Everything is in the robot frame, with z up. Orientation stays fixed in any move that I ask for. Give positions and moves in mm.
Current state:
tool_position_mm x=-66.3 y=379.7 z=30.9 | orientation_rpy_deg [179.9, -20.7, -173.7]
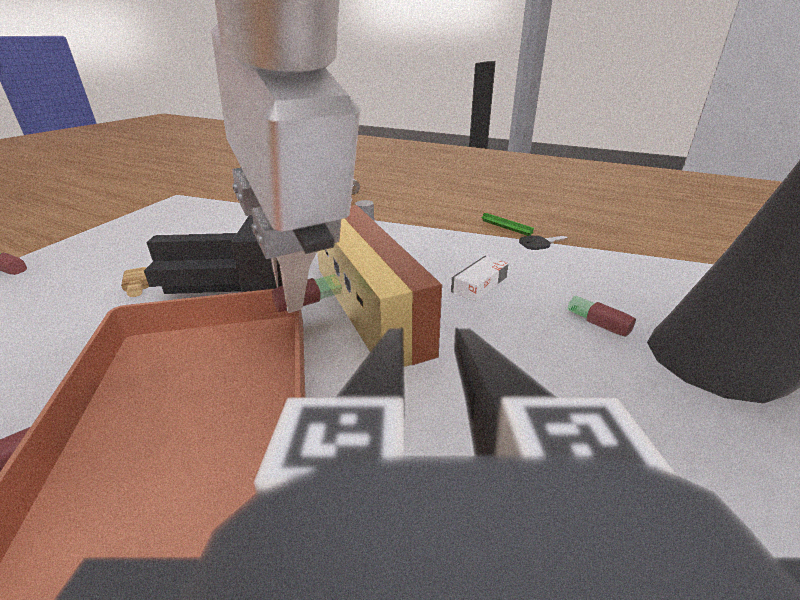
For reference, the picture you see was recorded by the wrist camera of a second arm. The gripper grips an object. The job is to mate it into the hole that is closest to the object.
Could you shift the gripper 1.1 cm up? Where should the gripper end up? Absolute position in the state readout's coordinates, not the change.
x=-66.3 y=379.7 z=41.9
